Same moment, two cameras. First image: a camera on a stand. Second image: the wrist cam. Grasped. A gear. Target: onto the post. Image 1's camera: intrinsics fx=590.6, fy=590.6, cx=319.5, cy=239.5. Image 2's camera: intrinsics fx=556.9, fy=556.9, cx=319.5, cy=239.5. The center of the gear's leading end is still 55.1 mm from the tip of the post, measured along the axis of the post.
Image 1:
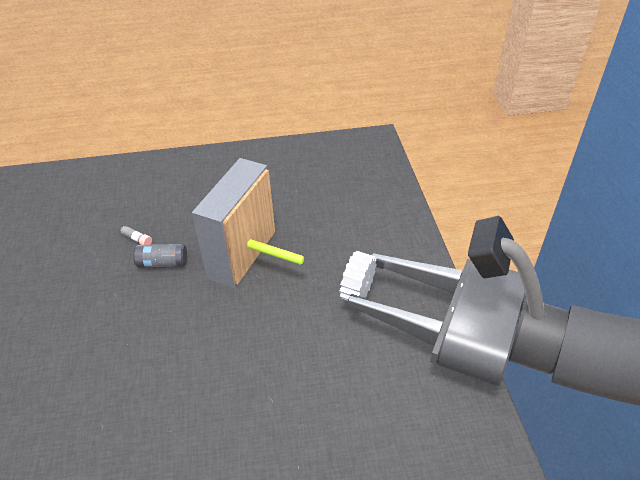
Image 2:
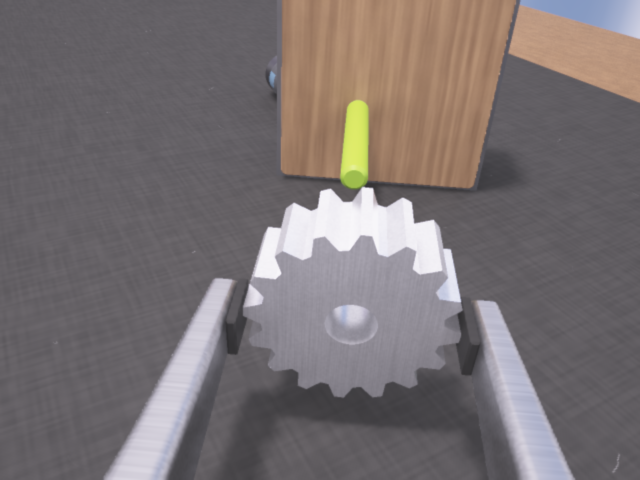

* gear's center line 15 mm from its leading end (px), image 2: (351, 308)
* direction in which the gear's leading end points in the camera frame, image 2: [0.08, -0.56, 0.82]
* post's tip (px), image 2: (354, 179)
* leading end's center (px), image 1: (349, 274)
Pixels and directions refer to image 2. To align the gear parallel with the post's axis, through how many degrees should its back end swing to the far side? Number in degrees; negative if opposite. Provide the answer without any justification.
0
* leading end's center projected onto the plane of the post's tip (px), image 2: (357, 179)
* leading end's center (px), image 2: (353, 272)
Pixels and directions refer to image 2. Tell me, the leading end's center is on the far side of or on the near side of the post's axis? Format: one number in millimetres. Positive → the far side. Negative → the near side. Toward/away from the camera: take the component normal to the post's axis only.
0
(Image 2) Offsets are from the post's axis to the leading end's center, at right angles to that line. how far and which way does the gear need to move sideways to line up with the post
1 mm left
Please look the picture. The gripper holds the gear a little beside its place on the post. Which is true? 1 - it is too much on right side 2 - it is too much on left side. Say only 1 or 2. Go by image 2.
1
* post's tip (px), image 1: (302, 260)
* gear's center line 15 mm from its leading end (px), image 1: (362, 279)
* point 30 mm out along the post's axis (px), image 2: (351, 223)
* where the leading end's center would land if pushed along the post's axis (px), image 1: (303, 259)
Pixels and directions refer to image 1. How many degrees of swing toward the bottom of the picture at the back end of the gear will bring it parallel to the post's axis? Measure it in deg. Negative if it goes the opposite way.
0
